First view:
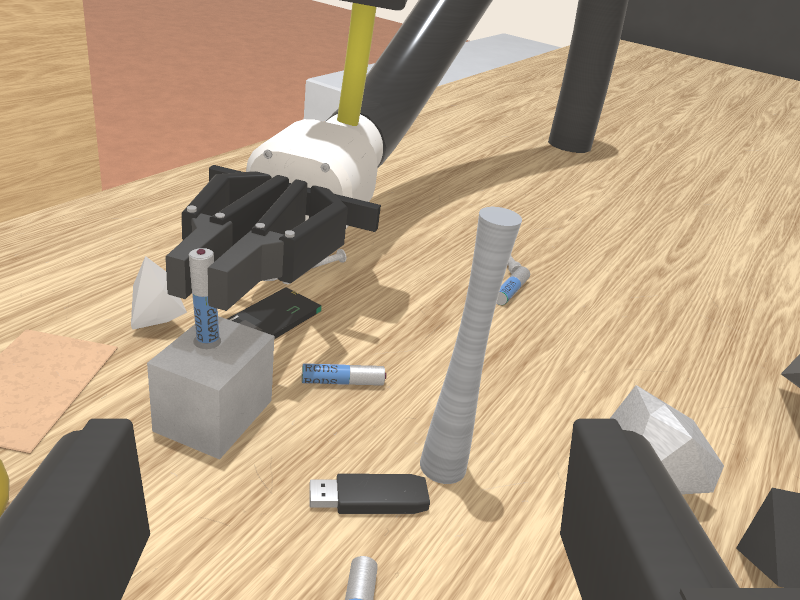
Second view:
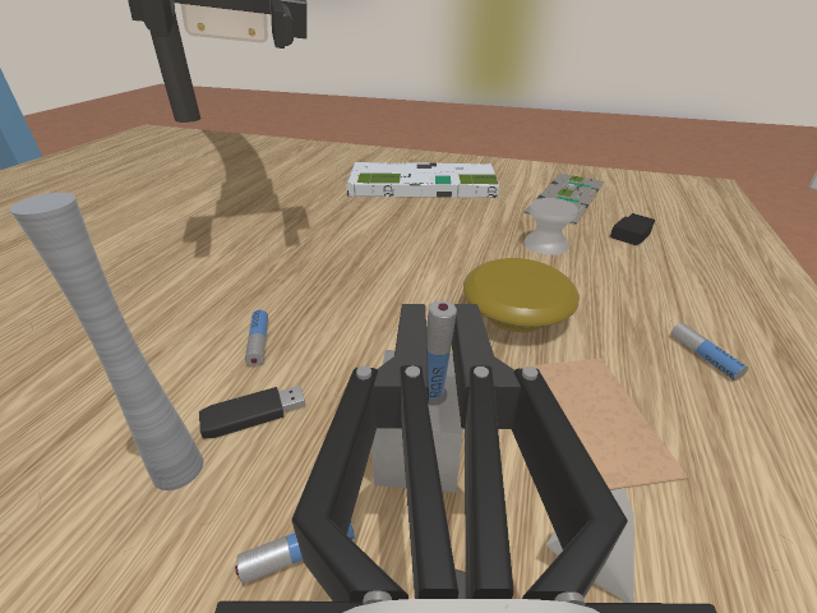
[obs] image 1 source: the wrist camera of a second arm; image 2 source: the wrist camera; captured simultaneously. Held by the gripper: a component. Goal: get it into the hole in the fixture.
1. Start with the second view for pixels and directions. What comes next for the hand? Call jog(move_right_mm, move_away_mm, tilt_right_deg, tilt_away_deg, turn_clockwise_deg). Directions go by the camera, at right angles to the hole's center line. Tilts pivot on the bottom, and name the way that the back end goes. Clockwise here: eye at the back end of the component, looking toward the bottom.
jog(0.5, -0.1, -4, 0, 0)
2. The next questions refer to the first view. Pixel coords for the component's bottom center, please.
[208, 337]
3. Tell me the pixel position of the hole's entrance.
[207, 341]
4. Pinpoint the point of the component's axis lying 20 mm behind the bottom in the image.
[205, 300]
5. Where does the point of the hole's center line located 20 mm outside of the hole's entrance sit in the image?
[206, 305]
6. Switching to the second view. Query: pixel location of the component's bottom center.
[431, 390]
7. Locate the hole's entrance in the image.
[432, 394]
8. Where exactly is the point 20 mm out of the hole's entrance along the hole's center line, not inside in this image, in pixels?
[434, 360]
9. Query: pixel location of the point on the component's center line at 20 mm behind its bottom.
[436, 355]
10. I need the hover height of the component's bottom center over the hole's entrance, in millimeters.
2.3
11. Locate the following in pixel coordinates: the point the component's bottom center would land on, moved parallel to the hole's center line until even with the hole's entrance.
[431, 394]
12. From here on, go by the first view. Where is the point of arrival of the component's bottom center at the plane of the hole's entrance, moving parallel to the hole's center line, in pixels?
[208, 341]
